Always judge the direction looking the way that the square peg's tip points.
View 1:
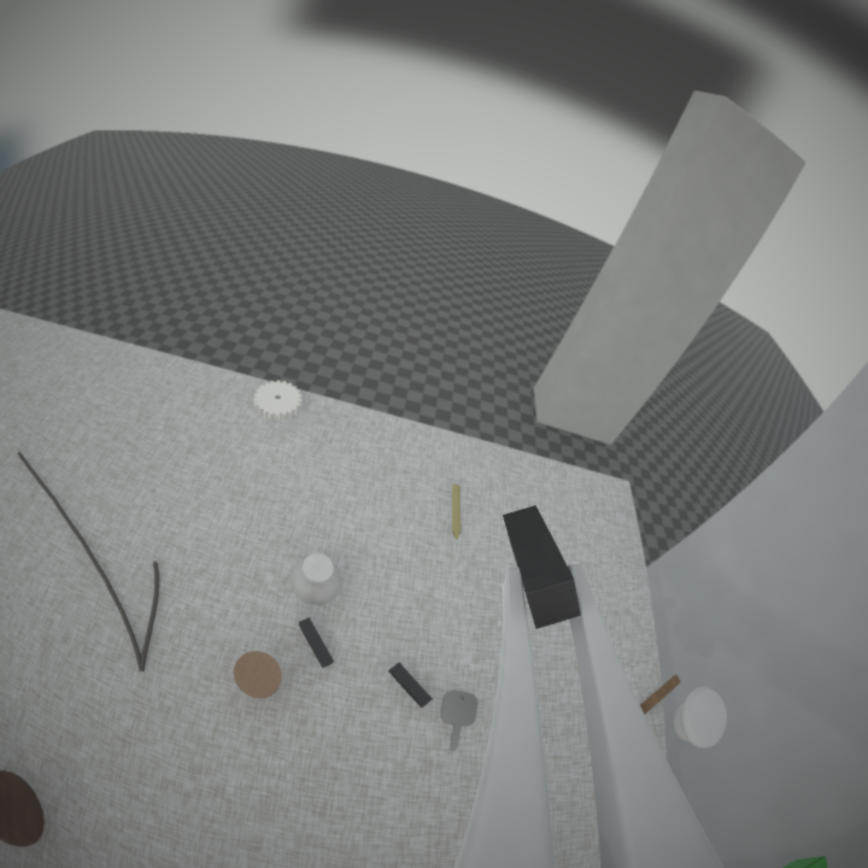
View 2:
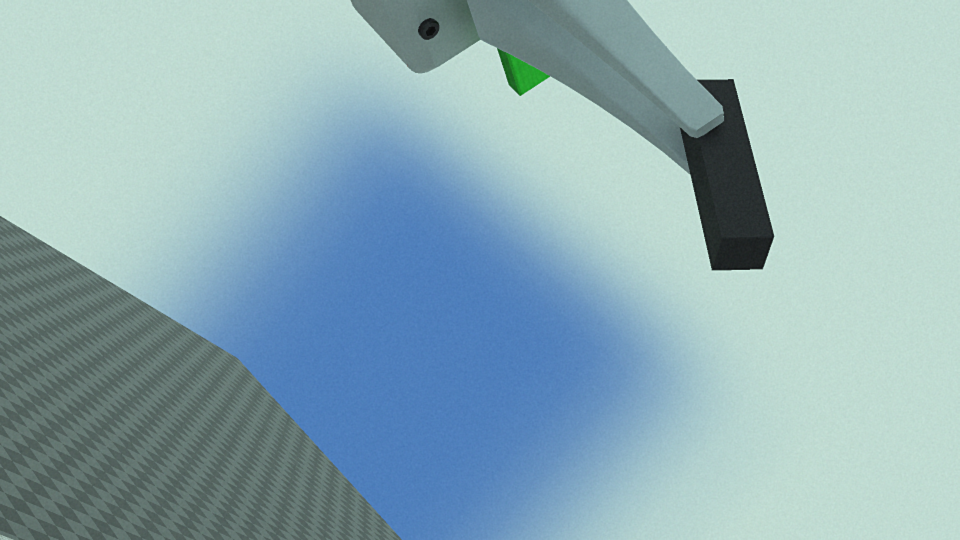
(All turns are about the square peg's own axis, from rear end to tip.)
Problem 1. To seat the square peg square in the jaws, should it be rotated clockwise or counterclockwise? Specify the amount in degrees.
Clockwise, 17.1°
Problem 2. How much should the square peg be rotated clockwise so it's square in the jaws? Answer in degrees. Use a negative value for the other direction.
17.1
